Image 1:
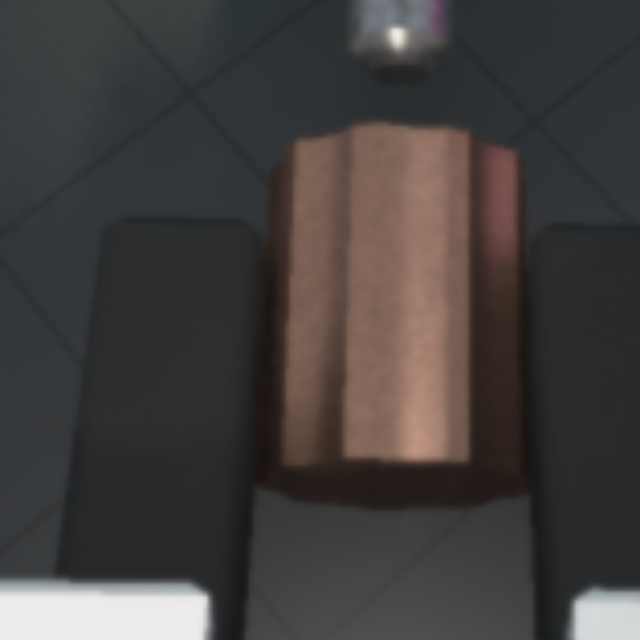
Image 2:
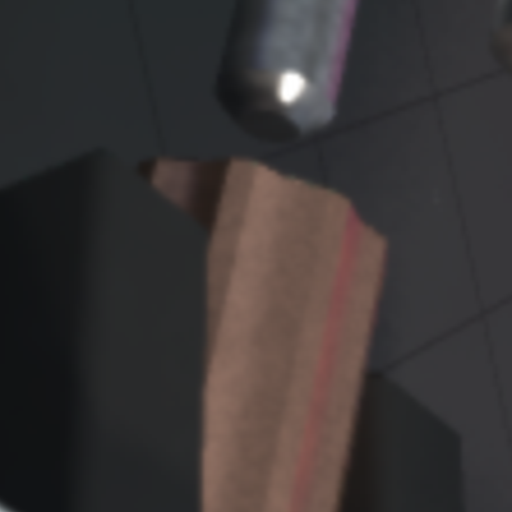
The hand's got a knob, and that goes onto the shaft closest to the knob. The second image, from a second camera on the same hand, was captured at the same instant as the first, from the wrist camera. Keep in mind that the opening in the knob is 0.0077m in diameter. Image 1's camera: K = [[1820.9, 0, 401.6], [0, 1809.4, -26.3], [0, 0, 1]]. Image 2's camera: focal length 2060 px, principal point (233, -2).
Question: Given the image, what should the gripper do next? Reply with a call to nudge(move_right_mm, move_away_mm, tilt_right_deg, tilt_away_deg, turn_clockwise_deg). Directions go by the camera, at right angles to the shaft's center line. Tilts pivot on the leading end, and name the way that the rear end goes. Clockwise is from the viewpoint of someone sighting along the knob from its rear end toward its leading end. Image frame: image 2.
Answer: nudge(0.0, 0.0, 0, 0, 0)
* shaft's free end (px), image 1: (401, 74)
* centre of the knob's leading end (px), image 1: (399, 167)
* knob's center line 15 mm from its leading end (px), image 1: (395, 393)
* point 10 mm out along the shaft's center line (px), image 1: (398, 215)
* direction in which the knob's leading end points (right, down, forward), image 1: [0.01, -0.90, 0.44]
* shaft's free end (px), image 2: (268, 126)
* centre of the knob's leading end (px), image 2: (245, 224)
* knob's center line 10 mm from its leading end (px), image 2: (208, 382)
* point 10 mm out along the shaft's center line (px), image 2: (233, 275)
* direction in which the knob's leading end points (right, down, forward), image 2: [0.21, -0.83, 0.52]
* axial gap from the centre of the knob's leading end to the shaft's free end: 6.7 mm
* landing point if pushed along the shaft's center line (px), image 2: (268, 126)
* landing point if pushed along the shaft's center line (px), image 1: (400, 74)
